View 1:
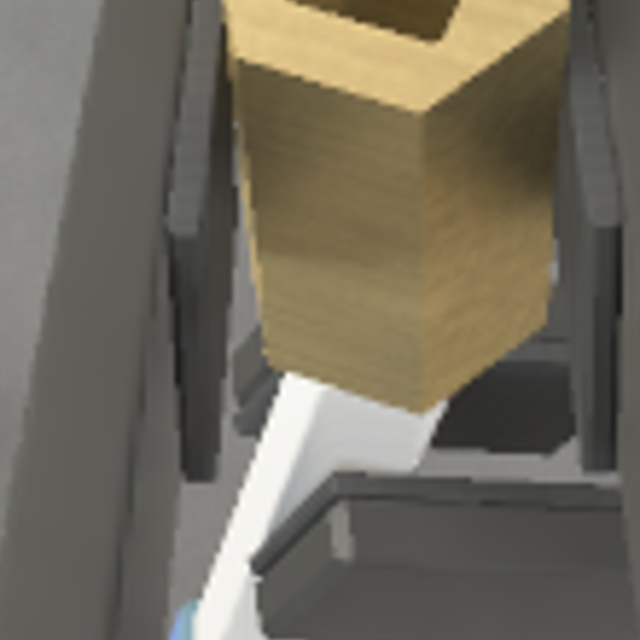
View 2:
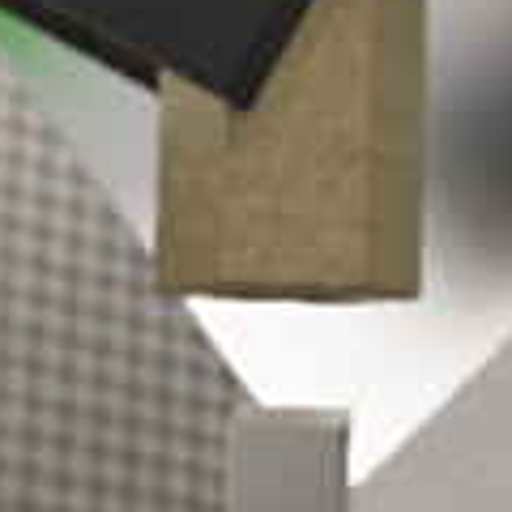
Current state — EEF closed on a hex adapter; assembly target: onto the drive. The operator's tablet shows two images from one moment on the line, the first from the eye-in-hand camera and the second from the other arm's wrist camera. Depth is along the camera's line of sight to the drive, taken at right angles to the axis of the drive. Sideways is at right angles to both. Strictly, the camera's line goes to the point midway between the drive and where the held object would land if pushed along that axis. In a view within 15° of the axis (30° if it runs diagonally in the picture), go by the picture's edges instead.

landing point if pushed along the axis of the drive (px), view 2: (284, 410)
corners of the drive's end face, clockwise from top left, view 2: (241, 401), (354, 405), (345, 427), (225, 422)
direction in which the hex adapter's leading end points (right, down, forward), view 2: [-0.03, 1.00, -0.09]
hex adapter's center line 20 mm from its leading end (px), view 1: (391, 121)
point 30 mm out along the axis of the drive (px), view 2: (298, 41)
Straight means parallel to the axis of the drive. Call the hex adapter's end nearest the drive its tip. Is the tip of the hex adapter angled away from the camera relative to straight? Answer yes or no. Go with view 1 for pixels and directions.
yes
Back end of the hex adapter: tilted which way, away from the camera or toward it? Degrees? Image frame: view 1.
Toward the camera, 5°
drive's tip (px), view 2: (291, 414)
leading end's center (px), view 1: (394, 278)
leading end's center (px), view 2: (287, 297)
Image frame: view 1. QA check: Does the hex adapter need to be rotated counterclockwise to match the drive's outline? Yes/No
Yes
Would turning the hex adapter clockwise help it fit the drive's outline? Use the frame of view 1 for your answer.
No.
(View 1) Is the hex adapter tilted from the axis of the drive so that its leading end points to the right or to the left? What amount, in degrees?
right, 11°
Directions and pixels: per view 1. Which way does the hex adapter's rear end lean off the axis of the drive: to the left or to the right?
left
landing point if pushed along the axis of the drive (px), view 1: (368, 342)
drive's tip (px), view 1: (385, 335)
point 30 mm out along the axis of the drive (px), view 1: (480, 108)
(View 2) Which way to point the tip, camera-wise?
Away from the camera.
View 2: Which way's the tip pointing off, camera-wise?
Toward the camera.
